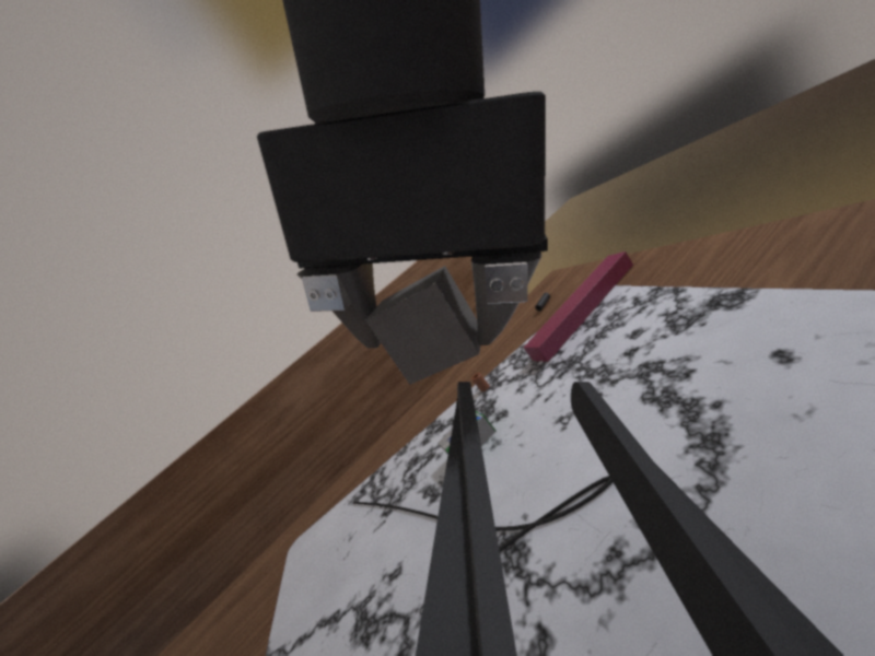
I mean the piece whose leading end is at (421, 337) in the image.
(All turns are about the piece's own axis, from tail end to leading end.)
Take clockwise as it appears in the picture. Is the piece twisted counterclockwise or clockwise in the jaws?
Counterclockwise
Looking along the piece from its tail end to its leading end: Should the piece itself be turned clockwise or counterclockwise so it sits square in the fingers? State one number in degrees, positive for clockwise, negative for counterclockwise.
-25
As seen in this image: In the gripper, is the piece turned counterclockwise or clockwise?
Counterclockwise
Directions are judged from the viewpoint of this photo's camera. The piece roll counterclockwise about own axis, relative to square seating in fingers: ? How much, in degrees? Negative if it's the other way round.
25
